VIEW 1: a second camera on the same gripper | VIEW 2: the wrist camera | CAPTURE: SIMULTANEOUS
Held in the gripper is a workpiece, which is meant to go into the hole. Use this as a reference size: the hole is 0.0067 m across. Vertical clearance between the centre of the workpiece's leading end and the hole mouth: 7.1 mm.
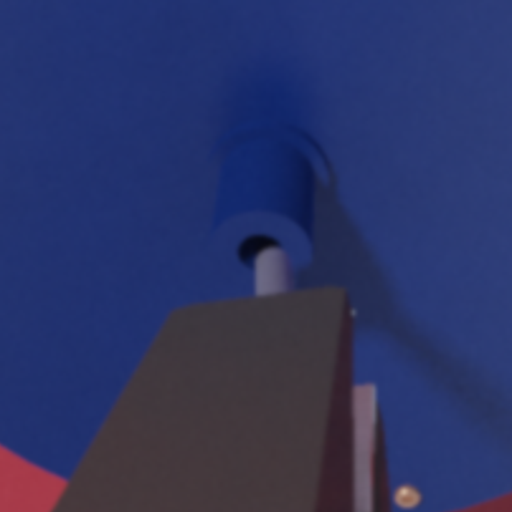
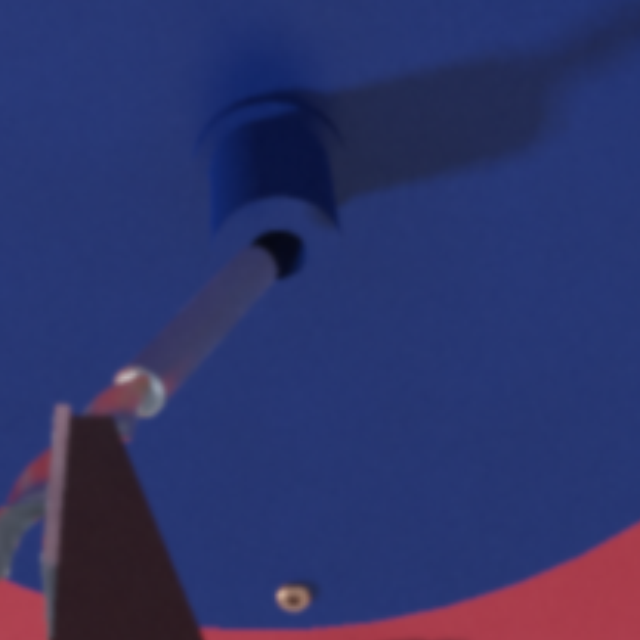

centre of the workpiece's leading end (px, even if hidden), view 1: (273, 264)
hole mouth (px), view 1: (260, 253)
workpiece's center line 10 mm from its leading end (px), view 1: (274, 282)
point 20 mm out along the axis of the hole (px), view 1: (252, 343)
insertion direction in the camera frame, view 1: [-0.04, -0.45, 0.89]
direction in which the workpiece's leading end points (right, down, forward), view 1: [-0.11, -0.06, 0.99]
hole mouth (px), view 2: (277, 254)
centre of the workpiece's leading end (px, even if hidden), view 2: (256, 266)
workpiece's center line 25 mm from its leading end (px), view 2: (167, 361)
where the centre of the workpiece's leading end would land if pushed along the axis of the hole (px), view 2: (253, 232)
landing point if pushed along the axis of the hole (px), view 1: (276, 234)

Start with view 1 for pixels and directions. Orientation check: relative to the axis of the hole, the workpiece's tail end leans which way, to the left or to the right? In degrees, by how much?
right, 1°

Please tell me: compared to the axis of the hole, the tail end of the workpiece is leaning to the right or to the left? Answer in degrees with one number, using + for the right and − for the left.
1

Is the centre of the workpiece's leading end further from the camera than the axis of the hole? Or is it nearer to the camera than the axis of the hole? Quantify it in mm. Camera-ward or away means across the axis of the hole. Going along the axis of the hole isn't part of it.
nearer, 3.5 mm

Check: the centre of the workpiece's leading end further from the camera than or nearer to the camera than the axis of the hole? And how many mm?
nearer, 3.5 mm

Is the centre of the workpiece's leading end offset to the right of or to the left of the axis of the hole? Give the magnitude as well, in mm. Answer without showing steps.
right, 2.0 mm

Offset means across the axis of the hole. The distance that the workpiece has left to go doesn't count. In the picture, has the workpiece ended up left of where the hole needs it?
No

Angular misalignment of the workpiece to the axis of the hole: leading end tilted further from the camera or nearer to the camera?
further

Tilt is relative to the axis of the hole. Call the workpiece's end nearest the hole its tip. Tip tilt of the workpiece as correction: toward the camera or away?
As correction, the tip should be tilted 24° toward the camera.

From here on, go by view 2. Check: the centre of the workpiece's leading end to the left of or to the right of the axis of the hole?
left

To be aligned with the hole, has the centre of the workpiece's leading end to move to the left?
no
